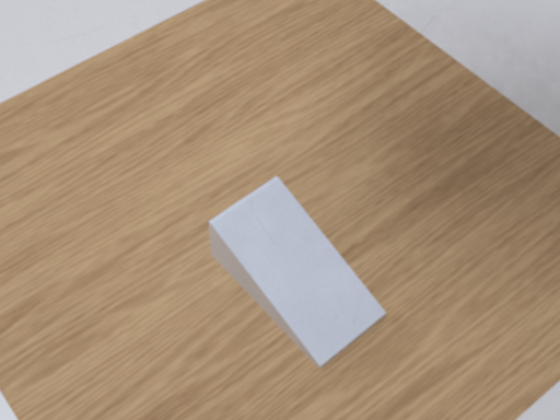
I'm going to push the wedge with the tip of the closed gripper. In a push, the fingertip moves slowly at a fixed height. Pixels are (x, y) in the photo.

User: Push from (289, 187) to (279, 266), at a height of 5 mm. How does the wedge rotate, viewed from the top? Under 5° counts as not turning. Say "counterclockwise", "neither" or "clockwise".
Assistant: counterclockwise
